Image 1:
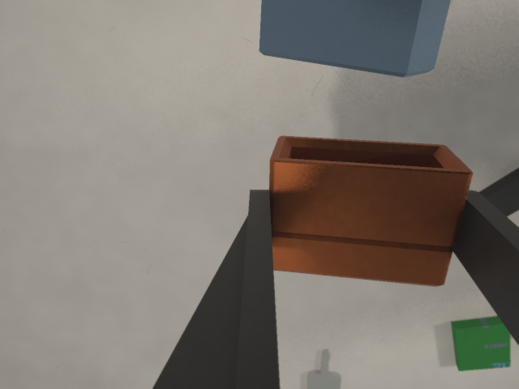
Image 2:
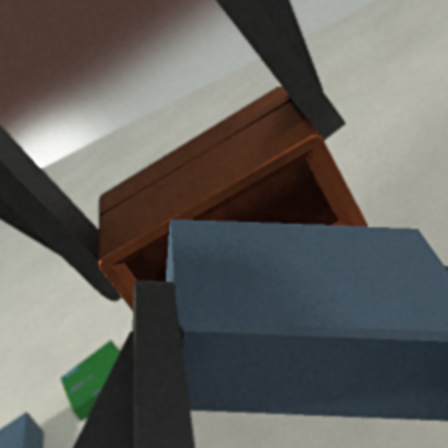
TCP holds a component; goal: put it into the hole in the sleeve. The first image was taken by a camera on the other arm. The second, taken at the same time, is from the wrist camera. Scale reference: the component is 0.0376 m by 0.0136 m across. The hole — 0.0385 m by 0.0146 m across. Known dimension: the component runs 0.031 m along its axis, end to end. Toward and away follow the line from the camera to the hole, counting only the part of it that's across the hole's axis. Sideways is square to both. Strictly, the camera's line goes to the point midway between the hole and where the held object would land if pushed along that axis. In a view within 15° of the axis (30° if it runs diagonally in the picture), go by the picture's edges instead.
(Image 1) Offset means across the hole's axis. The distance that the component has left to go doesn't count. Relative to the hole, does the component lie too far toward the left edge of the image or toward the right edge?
It lies too far toward the left edge.

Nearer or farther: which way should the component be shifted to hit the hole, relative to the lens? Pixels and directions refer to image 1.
Farther

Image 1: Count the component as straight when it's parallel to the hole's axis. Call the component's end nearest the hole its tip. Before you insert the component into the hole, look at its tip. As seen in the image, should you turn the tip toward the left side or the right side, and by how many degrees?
The right side, 2 degrees
